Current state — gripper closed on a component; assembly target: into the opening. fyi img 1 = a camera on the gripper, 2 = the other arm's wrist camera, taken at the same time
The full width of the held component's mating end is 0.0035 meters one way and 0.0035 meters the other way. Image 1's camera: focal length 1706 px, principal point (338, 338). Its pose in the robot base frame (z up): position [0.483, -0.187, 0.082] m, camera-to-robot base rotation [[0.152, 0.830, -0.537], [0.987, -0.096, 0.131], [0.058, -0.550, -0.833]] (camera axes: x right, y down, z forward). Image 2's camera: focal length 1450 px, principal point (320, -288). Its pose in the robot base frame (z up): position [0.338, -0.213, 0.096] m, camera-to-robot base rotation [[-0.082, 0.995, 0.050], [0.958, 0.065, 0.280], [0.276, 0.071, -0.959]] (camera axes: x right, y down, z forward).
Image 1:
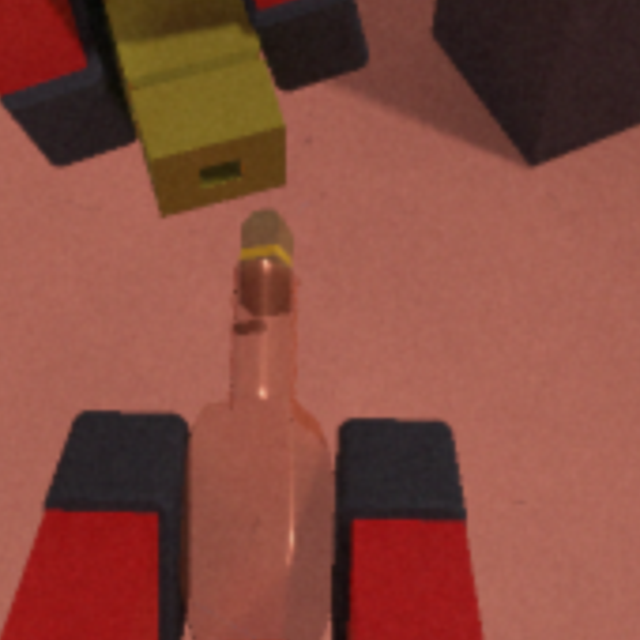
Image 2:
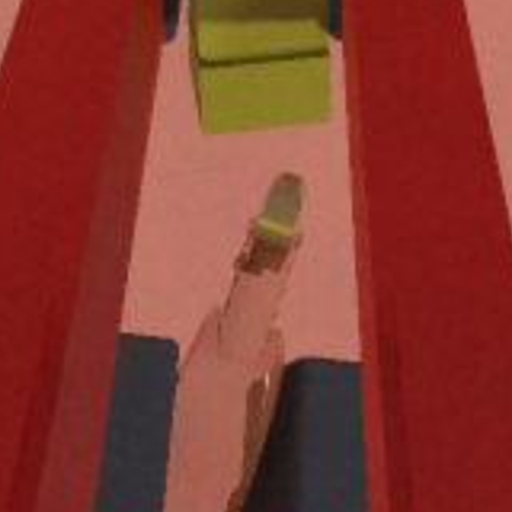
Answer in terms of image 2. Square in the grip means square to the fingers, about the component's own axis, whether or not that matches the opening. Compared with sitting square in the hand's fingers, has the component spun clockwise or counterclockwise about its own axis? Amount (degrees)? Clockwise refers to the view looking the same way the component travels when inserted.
Unclear from this view: probably between 11° counterclockwise and 51° counterclockwise. A closer look or another angle would help.
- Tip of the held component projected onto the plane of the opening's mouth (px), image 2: (290, 115)
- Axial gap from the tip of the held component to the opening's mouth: 7.1 mm
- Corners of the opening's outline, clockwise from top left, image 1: (199, 169), (240, 158), (242, 177), (202, 187)
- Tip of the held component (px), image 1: (267, 213)
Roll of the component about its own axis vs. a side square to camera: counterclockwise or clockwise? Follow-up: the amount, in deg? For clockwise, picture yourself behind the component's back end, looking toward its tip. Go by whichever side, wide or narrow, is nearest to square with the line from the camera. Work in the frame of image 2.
Hard to tell from this view: somewhere between 13° clockwise and 26° counterclockwise. A closer look or another angle would help.
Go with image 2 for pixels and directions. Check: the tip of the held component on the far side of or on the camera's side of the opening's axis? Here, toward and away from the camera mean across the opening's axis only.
Camera's side
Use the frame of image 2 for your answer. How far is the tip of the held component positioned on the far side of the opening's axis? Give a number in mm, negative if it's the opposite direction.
-4.1
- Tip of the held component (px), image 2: (292, 178)
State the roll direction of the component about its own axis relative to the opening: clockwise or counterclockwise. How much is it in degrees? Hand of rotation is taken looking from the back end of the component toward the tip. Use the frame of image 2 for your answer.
Can't tell exactly from this view: probably between 14° counterclockwise and 53° counterclockwise. I'd look again from closer, or from another side.
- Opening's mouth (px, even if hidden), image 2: (258, 94)
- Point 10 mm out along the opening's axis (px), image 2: (260, 180)
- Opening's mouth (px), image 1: (221, 173)
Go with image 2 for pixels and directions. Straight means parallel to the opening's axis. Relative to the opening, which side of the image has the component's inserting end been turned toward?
Right
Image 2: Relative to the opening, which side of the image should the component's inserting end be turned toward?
Left
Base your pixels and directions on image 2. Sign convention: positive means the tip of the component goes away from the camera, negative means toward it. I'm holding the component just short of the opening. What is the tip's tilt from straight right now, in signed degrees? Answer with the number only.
3
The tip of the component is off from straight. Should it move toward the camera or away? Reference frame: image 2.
toward
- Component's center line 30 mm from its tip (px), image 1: (258, 543)
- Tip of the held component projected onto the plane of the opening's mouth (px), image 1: (246, 144)
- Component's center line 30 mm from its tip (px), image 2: (212, 432)
